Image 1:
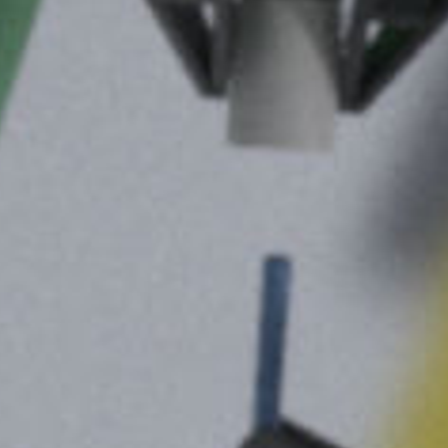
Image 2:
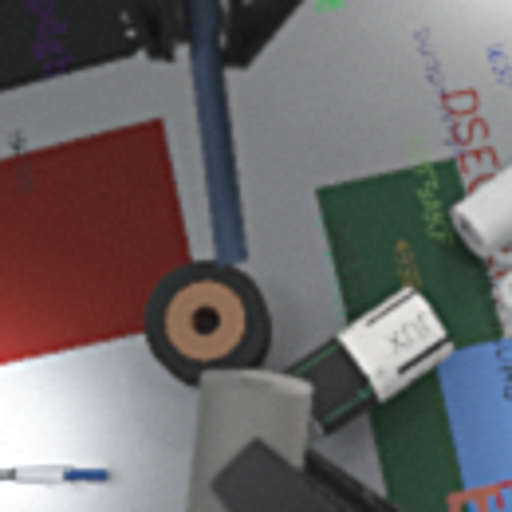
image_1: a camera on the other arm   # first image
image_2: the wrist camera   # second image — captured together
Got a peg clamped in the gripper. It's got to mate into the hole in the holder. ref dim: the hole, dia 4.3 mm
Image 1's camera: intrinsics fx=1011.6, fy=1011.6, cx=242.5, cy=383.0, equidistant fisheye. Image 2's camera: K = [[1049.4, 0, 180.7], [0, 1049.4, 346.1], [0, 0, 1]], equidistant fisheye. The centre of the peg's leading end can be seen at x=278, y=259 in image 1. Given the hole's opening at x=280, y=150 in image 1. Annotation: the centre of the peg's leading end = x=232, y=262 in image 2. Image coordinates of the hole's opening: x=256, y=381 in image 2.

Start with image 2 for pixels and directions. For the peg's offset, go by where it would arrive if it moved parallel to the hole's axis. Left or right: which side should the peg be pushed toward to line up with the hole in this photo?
right

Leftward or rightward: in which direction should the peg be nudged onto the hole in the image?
Rightward

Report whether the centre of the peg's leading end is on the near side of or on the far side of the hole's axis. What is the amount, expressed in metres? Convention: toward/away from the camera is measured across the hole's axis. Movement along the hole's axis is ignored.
near side, 0.001 m

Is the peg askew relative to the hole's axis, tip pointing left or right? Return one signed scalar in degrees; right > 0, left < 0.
13.4
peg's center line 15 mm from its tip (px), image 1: x=270, y=360
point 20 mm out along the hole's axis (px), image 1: x=269, y=303
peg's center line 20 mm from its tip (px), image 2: x=212, y=102
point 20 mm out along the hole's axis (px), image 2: x=275, y=223
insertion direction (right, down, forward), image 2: [-0.10, 0.98, 0.17]
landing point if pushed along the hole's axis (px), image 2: x=219, y=378
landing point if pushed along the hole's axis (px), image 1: x=285, y=150

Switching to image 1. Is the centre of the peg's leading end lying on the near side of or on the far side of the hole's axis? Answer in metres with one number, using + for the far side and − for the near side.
0.005

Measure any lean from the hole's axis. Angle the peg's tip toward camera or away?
away
